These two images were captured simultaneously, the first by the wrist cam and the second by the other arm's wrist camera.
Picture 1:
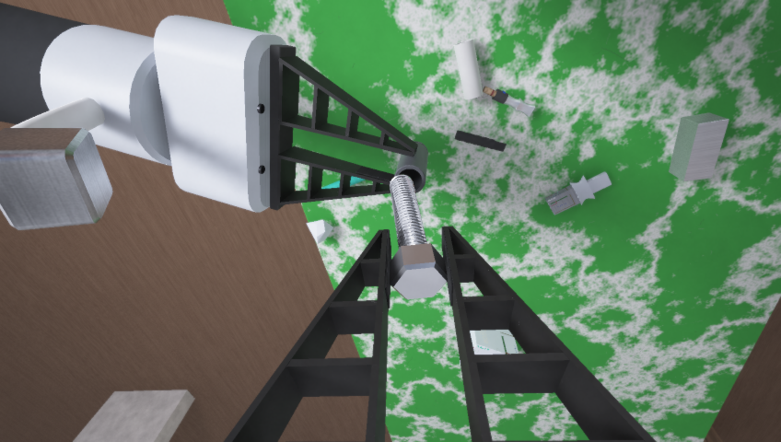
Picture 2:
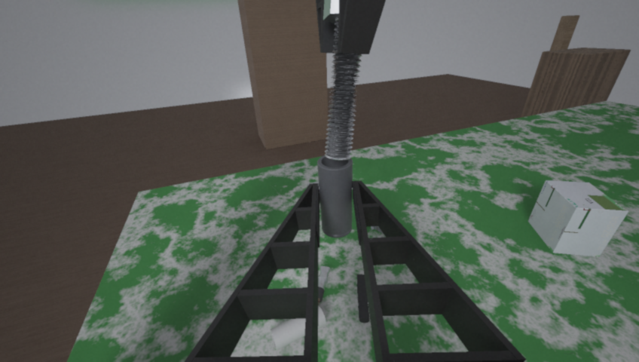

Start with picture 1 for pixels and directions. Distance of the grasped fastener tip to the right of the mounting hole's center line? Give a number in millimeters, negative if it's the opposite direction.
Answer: -3.7
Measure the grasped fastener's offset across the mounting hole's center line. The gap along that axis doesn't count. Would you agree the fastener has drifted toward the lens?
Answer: No
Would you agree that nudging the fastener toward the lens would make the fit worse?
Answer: No
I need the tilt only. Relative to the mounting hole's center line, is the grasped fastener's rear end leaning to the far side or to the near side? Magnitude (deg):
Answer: far side, 7°
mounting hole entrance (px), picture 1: [409, 180]
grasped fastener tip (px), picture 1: [401, 183]
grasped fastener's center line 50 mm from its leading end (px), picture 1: [414, 255]
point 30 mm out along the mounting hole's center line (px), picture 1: [404, 208]
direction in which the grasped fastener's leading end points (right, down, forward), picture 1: [-0.07, -0.63, 0.77]
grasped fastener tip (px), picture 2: [337, 157]
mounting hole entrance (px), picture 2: [334, 160]
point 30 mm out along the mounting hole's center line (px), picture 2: [332, 94]
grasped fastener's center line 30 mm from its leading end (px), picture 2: [344, 85]
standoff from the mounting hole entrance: 3.8 mm
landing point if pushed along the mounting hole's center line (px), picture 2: [337, 164]
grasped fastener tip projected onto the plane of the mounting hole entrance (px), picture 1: [402, 180]
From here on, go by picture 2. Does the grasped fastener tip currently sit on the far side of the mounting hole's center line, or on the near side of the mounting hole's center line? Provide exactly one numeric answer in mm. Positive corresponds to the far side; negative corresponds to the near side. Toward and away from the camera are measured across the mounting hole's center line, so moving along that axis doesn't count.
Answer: -3.7
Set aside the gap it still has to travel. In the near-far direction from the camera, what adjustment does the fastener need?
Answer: Move it farther from the camera.
